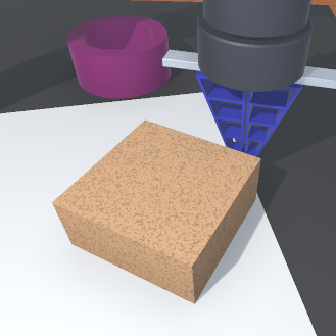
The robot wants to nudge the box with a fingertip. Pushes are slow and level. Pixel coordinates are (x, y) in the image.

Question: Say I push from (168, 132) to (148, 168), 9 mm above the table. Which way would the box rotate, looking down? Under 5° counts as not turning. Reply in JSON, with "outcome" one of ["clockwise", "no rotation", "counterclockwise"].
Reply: {"outcome": "counterclockwise"}
